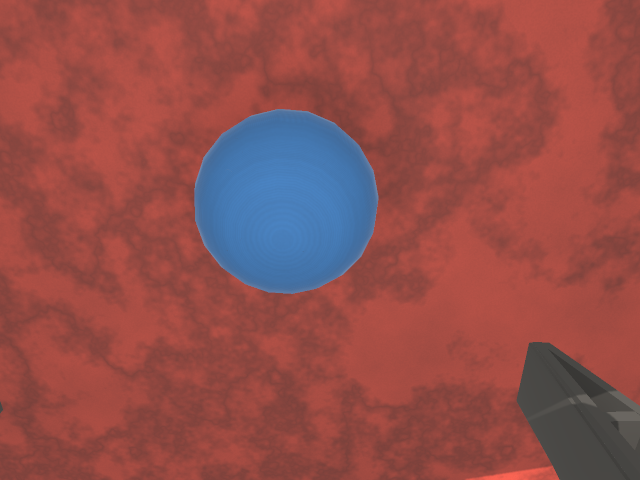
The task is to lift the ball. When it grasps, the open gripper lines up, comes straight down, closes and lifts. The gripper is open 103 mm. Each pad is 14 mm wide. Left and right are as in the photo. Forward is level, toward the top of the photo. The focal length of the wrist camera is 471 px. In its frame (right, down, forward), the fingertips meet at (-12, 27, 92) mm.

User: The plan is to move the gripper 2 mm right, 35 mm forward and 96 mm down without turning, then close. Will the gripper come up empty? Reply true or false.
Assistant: true

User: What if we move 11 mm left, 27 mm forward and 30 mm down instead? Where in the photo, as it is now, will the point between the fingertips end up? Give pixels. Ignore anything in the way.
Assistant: (218, 196)

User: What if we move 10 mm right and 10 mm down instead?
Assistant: (311, 345)
